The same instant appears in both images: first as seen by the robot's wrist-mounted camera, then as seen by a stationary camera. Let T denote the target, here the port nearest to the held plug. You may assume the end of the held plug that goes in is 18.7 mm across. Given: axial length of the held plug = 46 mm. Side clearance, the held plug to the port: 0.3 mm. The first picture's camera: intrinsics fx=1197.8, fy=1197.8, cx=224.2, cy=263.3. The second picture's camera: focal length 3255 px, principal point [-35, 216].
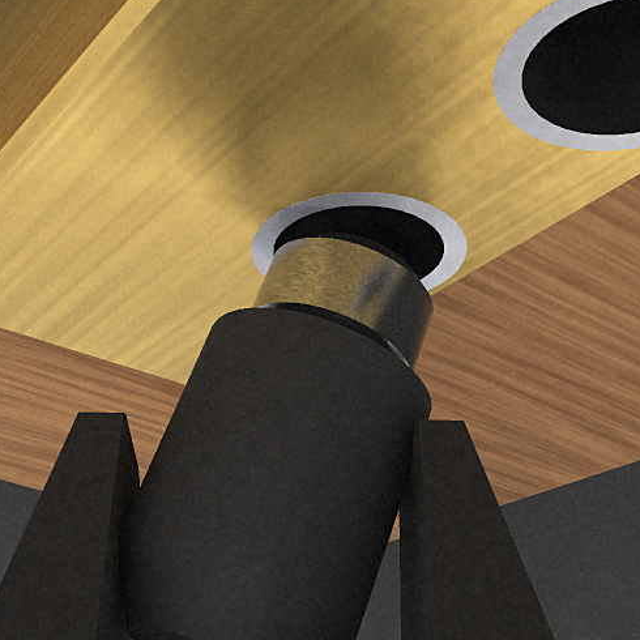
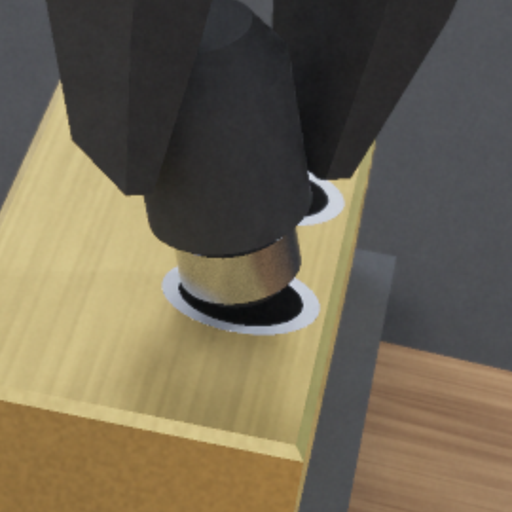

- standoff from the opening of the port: 2.3 mm
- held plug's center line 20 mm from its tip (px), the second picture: [223, 173]

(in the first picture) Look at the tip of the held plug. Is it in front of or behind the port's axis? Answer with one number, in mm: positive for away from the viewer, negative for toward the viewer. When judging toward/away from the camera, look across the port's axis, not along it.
-0.2
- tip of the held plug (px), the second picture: [242, 282]

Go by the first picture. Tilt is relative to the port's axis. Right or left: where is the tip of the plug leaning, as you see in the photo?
right

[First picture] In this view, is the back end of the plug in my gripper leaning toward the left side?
Yes
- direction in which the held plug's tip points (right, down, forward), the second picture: [0.19, 0.82, 0.54]
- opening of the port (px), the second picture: [240, 296]
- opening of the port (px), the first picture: [358, 252]
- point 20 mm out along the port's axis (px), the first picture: [361, 415]
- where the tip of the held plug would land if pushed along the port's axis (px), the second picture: [240, 295]
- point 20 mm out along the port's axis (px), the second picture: [261, 178]

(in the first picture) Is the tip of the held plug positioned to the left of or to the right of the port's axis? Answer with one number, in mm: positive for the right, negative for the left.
0.1
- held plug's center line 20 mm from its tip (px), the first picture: [299, 423]
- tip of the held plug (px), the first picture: [359, 268]
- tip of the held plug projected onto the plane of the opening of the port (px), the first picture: [359, 251]
